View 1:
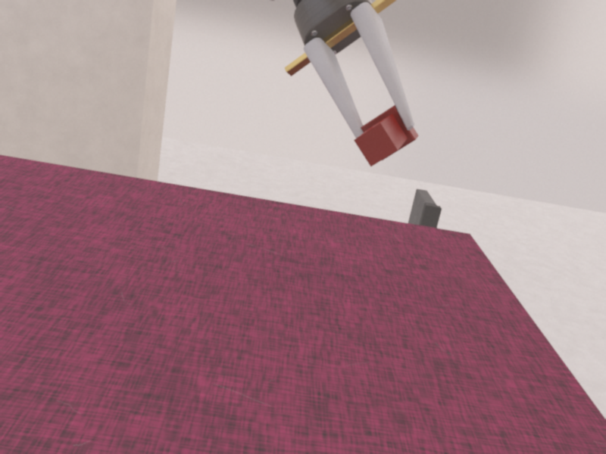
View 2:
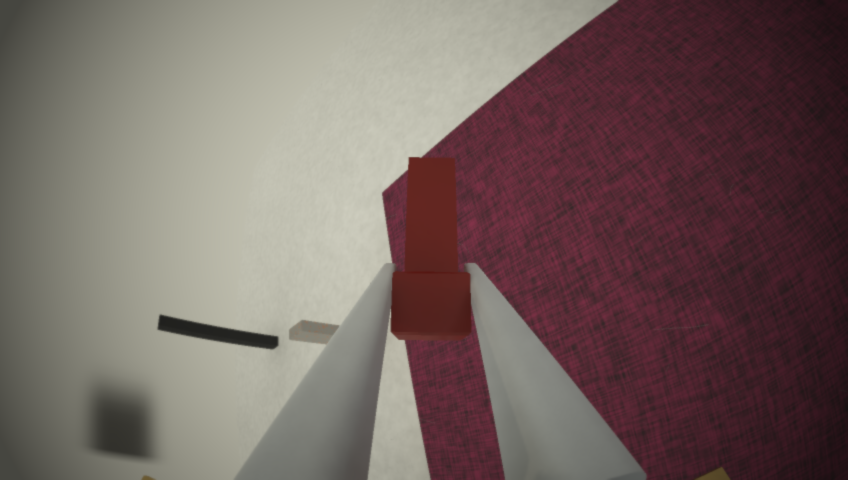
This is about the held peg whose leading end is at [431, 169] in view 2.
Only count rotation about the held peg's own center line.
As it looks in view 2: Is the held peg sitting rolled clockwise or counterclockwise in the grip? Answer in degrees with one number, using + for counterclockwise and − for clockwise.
0

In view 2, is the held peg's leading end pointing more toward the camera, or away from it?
away

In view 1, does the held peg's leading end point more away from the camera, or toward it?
toward
